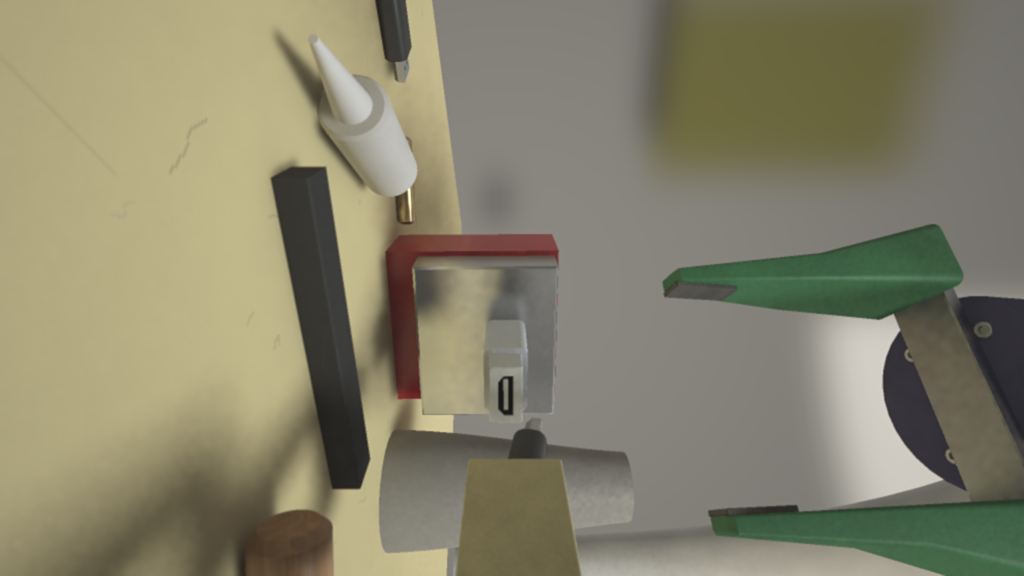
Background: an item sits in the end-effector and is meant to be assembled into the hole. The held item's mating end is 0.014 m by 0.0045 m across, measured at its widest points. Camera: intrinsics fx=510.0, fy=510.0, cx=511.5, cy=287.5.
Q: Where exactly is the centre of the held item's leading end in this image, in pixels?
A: [533, 438]
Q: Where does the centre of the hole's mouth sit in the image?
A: [505, 395]
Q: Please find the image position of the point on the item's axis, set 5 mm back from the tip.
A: [531, 448]
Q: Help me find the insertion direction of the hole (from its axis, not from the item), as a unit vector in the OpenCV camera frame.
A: [-0.01, -0.32, 0.95]
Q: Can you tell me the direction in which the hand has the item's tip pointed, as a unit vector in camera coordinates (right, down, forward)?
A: [0.15, -0.31, 0.94]
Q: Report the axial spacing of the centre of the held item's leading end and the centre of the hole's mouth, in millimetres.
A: 18 mm
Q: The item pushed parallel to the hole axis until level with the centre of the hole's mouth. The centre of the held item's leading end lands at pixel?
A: [530, 405]
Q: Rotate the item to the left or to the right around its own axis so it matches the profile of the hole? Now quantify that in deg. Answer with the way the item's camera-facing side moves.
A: left, 1°
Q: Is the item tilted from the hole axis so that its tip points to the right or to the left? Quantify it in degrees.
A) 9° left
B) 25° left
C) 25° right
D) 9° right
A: D
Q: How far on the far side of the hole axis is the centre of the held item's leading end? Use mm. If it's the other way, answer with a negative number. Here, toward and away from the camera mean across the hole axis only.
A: 4
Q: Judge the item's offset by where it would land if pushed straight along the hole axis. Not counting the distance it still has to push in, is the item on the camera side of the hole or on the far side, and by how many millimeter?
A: On the far side, 4 mm.
